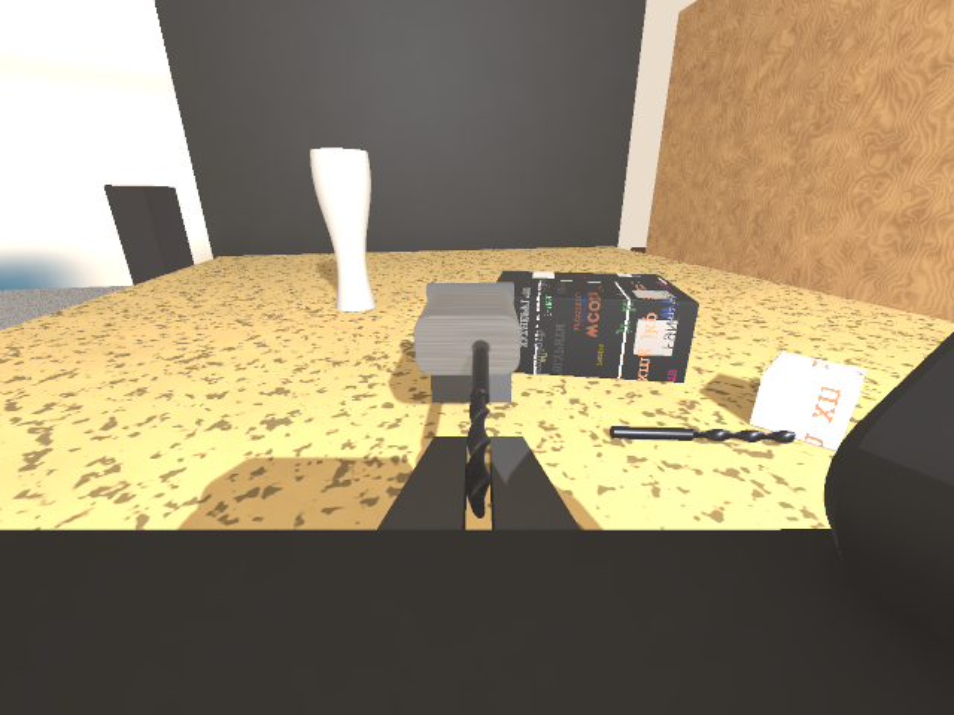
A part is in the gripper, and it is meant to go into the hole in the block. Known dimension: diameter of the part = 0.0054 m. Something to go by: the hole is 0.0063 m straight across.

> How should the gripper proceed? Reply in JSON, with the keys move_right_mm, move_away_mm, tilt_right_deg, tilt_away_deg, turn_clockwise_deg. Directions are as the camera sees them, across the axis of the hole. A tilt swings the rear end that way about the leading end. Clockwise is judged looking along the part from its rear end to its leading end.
{"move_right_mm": 0.0, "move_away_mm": 0.1, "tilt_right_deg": 0, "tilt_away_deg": 0, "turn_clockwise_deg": 0}
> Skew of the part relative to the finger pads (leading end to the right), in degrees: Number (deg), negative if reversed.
1
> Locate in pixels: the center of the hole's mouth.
(480, 349)
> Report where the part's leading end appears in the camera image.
(480, 354)
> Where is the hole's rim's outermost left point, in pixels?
(471, 349)
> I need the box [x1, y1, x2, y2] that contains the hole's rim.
[471, 341, 489, 357]
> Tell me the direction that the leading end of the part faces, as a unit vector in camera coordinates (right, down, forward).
[0.01, -0.36, 0.93]
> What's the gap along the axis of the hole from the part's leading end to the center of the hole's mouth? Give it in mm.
5.4 mm
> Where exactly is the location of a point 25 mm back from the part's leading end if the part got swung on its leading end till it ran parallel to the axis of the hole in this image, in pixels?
(480, 385)
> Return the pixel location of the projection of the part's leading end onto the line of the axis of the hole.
(480, 354)
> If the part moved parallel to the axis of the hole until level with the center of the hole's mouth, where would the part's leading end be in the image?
(480, 349)
